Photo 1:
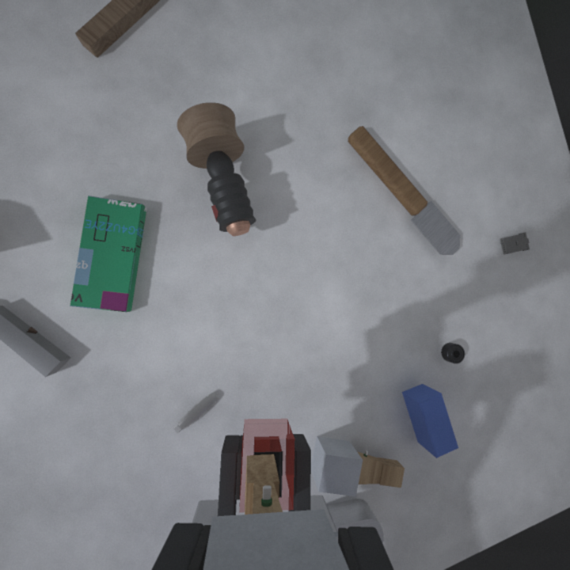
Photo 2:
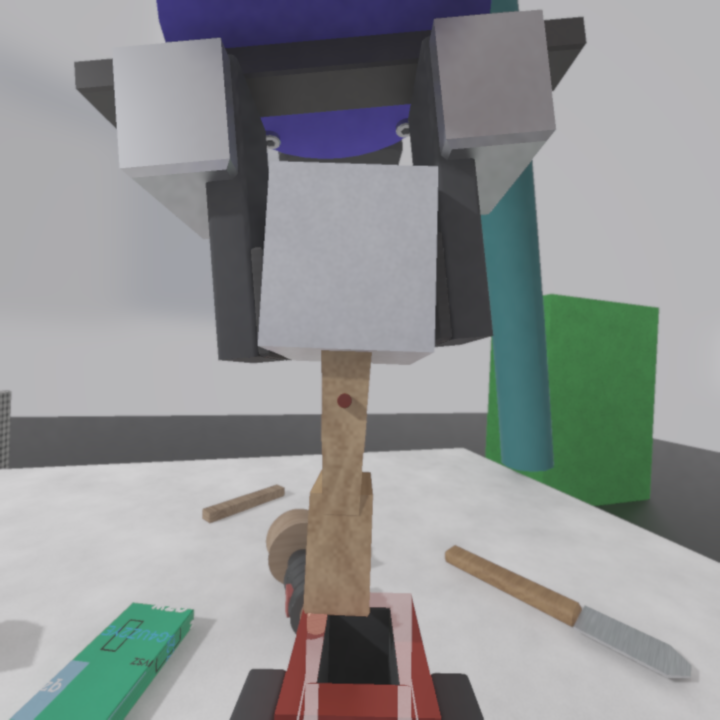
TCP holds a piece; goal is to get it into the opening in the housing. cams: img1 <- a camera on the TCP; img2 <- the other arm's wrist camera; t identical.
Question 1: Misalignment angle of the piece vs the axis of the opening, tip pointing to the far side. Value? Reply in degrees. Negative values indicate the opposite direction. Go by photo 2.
0
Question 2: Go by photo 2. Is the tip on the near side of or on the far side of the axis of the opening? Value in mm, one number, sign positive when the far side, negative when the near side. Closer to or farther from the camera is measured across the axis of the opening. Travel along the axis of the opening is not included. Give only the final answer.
3.0
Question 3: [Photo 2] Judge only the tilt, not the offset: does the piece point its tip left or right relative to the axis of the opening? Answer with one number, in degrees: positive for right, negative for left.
-1
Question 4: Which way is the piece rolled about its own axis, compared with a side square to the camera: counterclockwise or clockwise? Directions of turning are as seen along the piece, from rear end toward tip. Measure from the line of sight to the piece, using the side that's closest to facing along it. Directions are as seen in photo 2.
clockwise
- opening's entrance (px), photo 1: [267, 474]
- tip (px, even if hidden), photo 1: [259, 476]
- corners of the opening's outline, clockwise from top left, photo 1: [254, 452], [282, 452], [281, 496], [252, 498]
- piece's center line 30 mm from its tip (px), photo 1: [264, 542]
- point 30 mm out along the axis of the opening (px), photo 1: [273, 535]
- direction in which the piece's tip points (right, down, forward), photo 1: [-0.14, 0.13, 0.98]
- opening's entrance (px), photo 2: [358, 639]
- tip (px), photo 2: [339, 587]
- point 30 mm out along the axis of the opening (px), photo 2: [361, 449]
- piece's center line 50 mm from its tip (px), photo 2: [351, 300]
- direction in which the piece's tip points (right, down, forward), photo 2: [-0.04, 1.00, -0.09]
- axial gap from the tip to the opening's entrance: 6.3 mm
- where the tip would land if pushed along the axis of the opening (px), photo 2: [338, 626]
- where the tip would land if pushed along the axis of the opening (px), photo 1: [259, 466]
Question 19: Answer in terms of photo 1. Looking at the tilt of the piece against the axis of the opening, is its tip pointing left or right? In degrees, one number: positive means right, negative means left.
-1
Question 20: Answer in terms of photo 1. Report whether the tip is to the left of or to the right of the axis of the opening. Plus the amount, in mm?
left, 3.1 mm
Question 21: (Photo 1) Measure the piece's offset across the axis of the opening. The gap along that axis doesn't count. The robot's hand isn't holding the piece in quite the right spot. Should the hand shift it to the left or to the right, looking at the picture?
It should shift it to the right.
